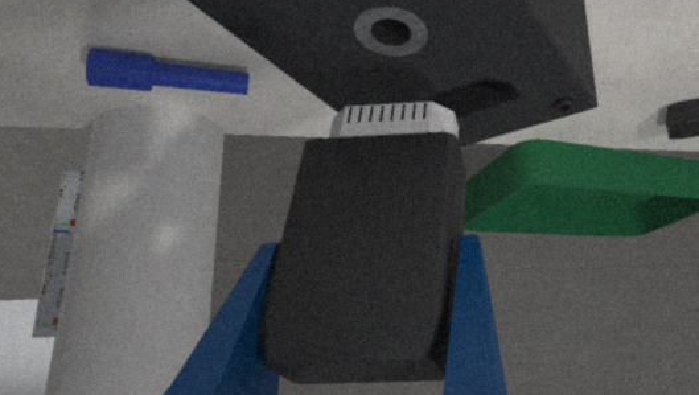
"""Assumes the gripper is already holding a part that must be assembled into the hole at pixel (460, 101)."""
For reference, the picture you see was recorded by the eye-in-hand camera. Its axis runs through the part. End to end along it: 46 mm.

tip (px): (394, 116)
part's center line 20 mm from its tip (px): (380, 212)
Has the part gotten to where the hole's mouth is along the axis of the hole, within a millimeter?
no
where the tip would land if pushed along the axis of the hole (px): (397, 80)
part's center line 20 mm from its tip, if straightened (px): (386, 215)
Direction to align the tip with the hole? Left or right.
right
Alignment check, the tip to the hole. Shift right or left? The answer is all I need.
right
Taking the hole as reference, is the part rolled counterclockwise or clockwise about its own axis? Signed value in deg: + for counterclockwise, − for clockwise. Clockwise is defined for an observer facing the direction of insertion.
-20.9
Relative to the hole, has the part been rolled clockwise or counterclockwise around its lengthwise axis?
clockwise
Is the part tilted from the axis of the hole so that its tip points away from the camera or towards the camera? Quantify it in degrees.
3.2 deg away
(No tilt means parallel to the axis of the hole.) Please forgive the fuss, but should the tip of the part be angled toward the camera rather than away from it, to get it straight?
Yes
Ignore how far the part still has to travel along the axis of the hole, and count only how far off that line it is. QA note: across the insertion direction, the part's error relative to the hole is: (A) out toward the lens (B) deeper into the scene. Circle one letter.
A
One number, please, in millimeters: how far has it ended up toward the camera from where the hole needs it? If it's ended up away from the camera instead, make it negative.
+5.7 mm
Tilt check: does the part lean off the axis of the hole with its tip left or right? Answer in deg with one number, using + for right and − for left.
2.4
